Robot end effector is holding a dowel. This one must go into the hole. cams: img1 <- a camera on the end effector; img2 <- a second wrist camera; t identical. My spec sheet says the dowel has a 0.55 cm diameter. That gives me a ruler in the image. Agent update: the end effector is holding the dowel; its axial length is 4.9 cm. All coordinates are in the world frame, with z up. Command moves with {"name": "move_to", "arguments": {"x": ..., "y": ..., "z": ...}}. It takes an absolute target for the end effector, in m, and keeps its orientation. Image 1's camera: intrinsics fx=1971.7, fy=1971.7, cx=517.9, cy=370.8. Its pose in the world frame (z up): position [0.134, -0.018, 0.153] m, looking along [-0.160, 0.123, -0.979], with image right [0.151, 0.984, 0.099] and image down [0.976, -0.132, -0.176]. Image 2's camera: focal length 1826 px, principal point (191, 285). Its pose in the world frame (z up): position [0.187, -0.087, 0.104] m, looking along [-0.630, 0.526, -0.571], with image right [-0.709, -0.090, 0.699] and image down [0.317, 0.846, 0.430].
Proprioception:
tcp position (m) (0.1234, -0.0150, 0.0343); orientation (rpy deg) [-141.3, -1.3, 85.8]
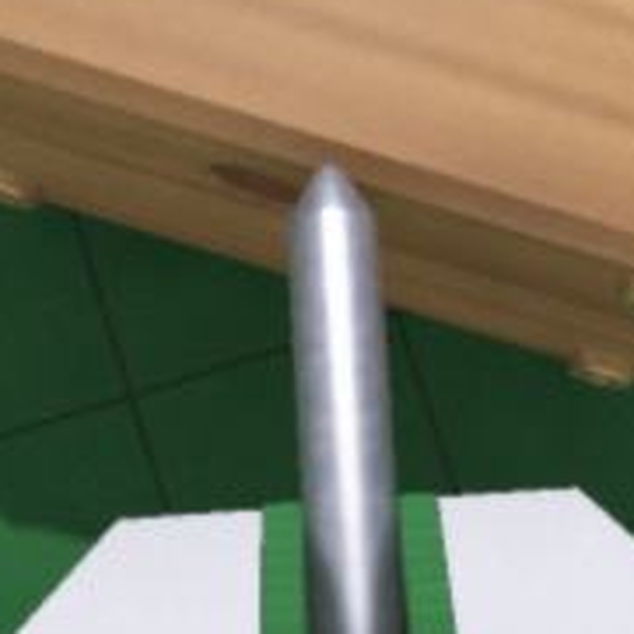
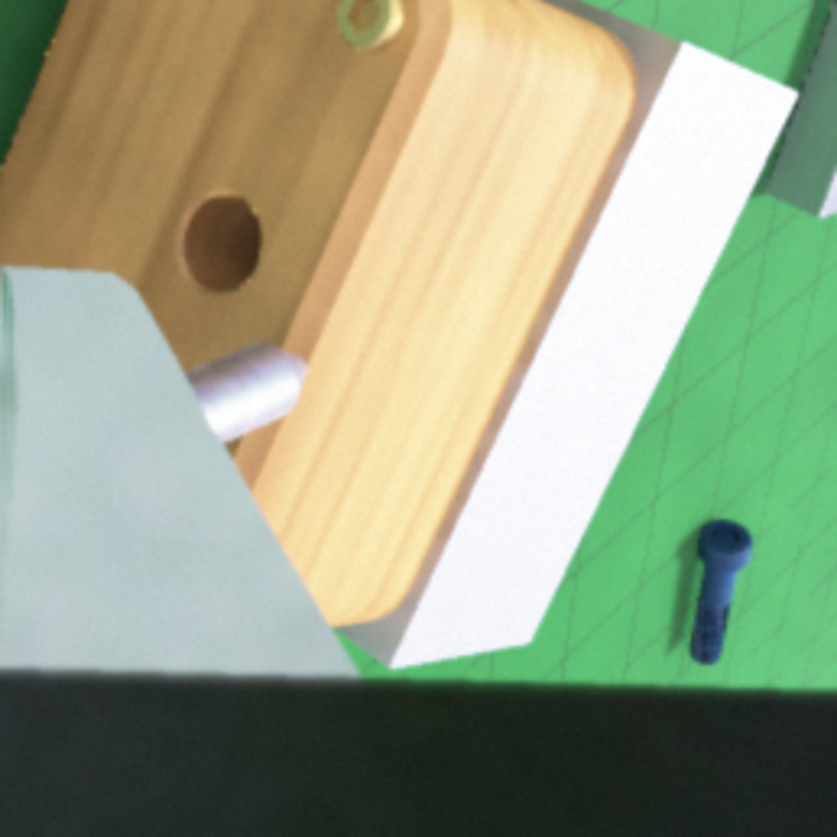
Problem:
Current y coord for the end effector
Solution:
-0.0150
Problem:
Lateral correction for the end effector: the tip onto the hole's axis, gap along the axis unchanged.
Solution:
{"name": "move_to", "arguments": {"x": 0.1214, "y": -0.0193, "z": 0.0232}}
